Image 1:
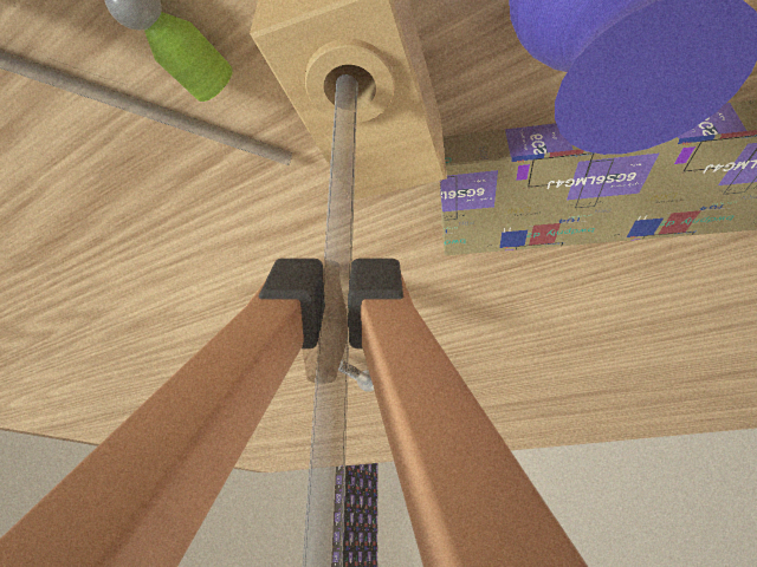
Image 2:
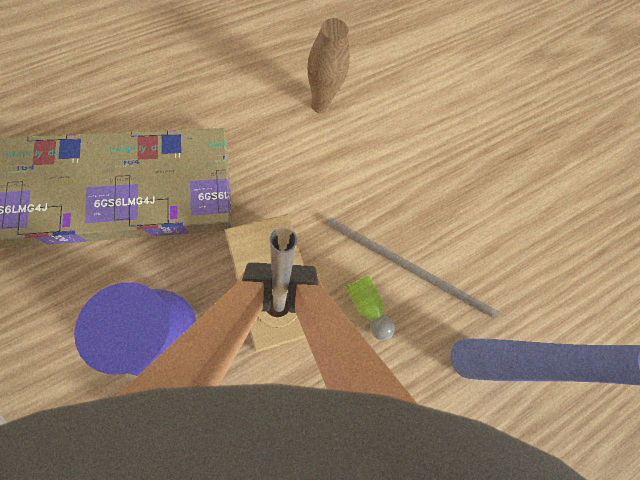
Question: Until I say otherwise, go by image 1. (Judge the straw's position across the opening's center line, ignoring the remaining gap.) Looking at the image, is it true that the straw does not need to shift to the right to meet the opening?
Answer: No

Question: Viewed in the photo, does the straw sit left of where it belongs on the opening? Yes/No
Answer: Yes

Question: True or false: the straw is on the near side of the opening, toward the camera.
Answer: True

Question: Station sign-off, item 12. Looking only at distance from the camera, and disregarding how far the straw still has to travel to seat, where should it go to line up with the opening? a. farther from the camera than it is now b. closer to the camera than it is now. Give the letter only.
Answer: a

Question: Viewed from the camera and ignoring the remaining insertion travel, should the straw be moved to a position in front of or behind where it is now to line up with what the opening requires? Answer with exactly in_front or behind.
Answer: behind
